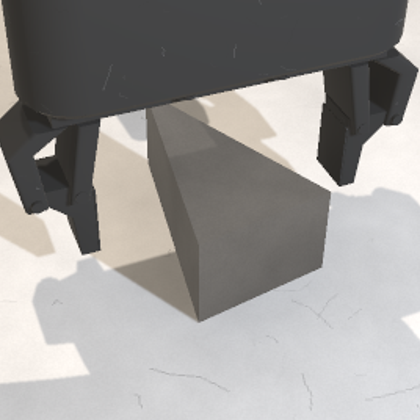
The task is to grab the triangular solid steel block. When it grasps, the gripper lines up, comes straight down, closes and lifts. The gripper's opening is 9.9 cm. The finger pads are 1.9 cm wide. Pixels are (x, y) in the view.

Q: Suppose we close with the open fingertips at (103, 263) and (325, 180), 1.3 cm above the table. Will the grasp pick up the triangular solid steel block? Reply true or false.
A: true
